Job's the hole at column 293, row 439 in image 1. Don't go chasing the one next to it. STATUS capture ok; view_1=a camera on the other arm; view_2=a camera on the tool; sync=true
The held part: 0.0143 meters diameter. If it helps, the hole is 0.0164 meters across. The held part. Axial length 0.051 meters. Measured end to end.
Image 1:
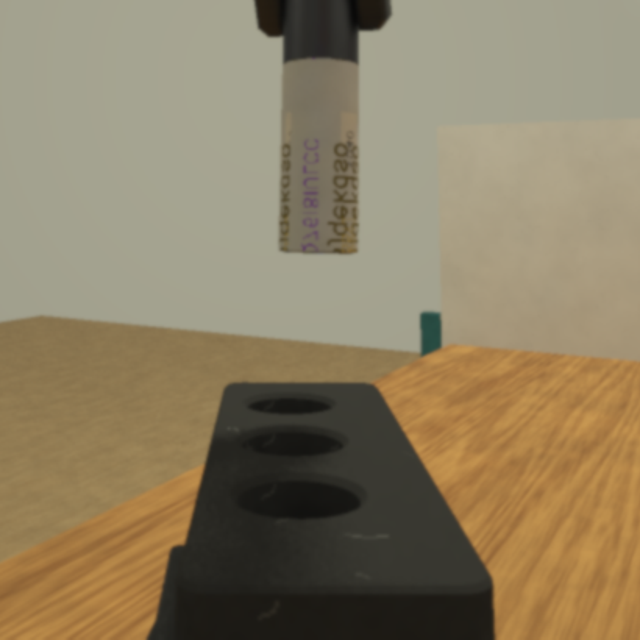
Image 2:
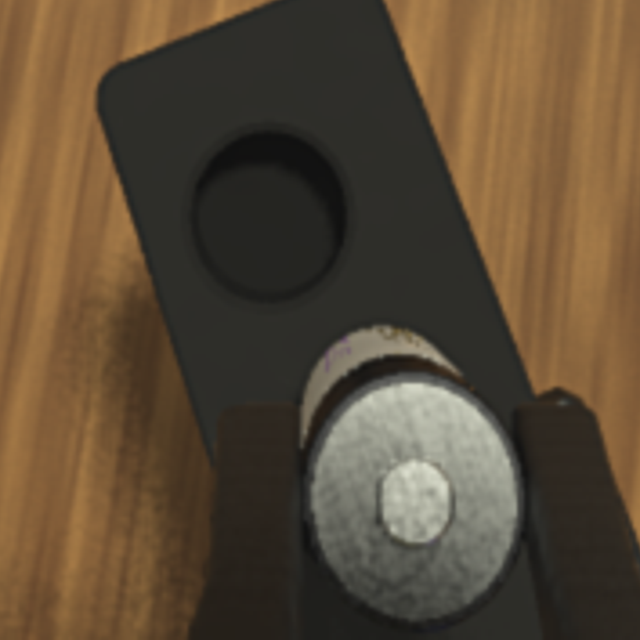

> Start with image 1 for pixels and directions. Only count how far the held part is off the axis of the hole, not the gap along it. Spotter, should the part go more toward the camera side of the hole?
Yes

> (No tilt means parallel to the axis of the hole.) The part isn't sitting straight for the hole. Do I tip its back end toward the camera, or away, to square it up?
Toward

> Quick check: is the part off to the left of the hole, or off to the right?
It's off to the right.
